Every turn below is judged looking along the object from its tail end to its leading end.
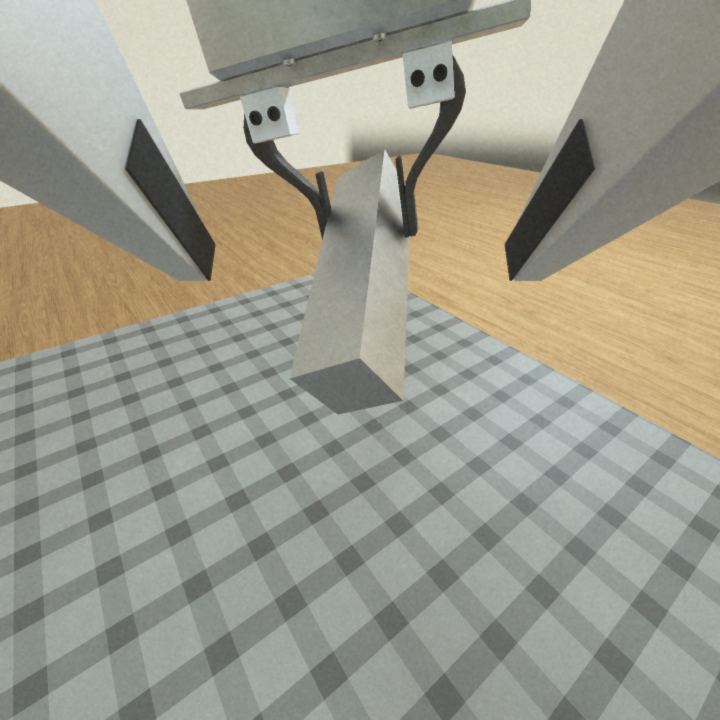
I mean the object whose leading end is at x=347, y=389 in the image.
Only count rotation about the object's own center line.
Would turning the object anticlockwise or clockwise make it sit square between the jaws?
anticlockwise
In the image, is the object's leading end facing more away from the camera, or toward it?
toward
